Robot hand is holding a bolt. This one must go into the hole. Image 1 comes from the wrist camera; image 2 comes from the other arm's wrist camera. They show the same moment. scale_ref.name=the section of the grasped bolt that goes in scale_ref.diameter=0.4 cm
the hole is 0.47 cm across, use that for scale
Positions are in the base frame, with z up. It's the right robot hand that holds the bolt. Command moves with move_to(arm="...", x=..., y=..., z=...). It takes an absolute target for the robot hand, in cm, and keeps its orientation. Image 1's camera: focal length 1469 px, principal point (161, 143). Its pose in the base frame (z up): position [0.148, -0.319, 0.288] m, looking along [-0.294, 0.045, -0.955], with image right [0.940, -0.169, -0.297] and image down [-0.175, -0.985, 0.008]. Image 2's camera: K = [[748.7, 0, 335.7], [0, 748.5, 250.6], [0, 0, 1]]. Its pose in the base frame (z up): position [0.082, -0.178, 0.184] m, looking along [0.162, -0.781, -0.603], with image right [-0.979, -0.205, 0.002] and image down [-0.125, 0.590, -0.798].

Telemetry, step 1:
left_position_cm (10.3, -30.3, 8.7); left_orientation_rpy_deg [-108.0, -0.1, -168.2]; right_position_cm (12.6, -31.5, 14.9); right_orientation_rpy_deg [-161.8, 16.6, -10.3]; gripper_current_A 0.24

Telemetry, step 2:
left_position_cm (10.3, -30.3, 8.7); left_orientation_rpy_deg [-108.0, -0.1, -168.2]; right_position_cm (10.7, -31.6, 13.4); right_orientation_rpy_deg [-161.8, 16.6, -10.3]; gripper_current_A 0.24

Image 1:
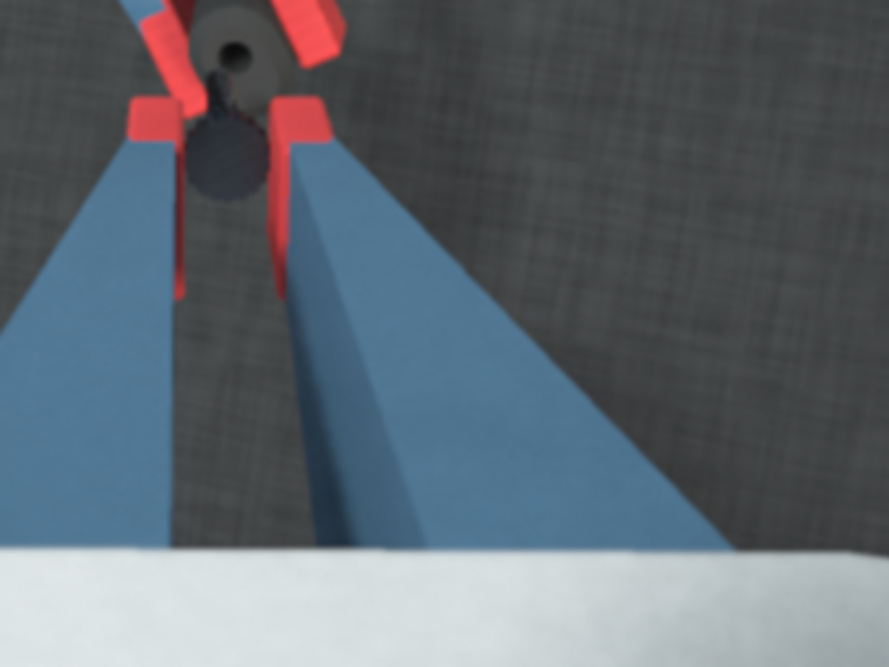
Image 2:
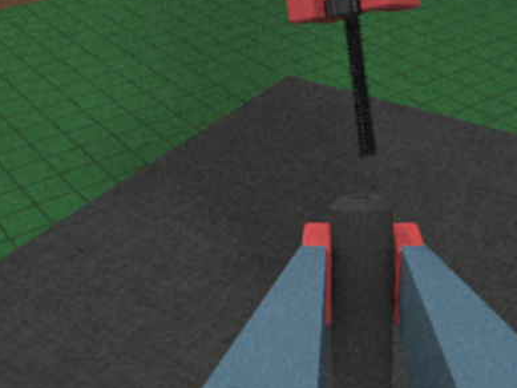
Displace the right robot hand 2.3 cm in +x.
move_to(arm="right", x=13.0, y=-31.6, z=13.4)
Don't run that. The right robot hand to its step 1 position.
move_to(arm="right", x=12.6, y=-31.5, z=14.9)
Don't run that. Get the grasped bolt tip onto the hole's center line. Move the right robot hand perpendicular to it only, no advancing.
move_to(arm="right", x=10.8, y=-31.6, z=13.4)
